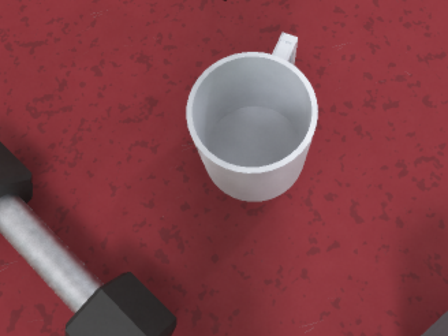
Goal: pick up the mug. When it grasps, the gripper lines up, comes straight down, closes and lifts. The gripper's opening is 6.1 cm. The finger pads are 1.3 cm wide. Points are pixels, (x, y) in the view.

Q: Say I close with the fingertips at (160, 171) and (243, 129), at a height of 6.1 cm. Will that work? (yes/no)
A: yes
